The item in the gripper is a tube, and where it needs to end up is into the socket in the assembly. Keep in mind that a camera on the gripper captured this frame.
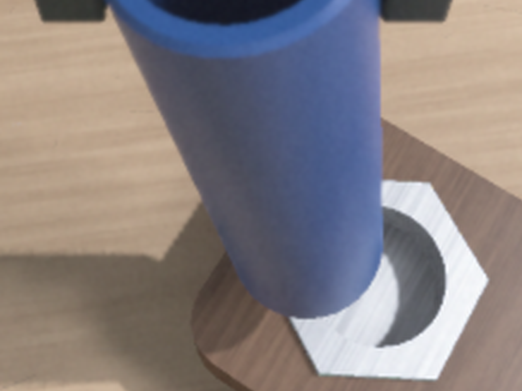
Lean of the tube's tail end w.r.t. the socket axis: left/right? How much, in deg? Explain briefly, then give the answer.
Tip at (306, 242)
50 mm back along its center line: (287, 162)
If it were straight, that would be at (323, 182)
The difference has a component of 35.4 px left
At about 5.38 px/mm, that's 35.4 / 5.38 = 6.6 mm
Its tail end leans asin(6.6 / 50) = 8° that way, so its tip points right
Answer: Left, 8°
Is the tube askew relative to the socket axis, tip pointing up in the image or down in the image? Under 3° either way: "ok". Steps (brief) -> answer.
Tip at (306, 242)
50 mm back along its center line: (287, 162)
If it were straight, that would be at (323, 182)
The difference has a component of 21.6 px up in the image
At about 5.23 px/mm, that's 21.6 / 5.23 = 4.1 mm
Its tail end leans asin(4.1 / 50) = 5° that way, so its tip points down in the image
Answer: Down
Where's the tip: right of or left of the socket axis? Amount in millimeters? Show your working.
Tip at (306, 242), socket at (376, 274)
Gap along the axis ≈ 30.0 mm
Pushed straight in, it lands at (299, 267)
Its miss has a component of 77.1 px left
Scale that way ≈ 3.87 px/mm
Offset = 77.1 / 3.87 = 19.9 mm
Answer: Left, 19.9 mm
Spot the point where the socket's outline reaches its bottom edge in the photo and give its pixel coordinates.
(380, 347)
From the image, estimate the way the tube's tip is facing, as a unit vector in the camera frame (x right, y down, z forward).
[0.13, 0.49, 0.86]
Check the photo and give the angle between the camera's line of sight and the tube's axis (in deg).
17°
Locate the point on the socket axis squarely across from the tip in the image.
(393, 249)
